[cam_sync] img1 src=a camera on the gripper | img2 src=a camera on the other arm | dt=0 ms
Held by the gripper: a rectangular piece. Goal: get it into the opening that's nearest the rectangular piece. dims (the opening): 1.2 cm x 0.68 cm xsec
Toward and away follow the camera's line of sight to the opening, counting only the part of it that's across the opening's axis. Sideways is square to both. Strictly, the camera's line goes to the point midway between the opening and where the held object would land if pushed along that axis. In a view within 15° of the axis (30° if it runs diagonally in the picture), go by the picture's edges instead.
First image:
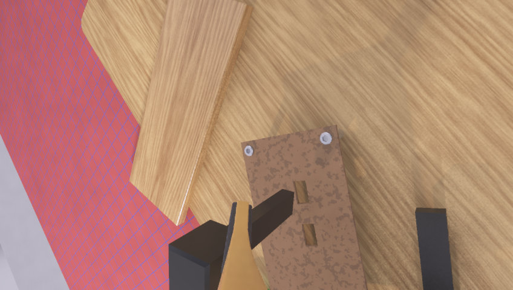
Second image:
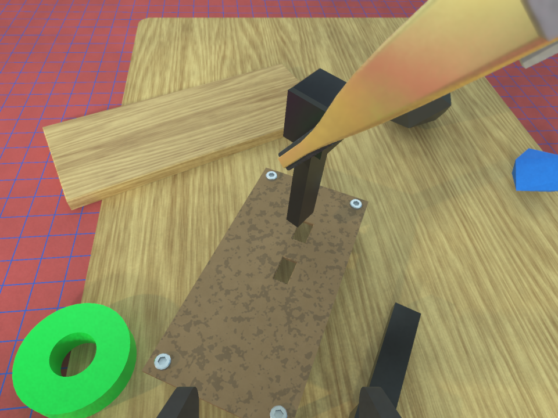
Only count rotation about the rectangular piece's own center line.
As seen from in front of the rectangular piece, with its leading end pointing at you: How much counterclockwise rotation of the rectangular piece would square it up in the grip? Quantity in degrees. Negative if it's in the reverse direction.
9.0
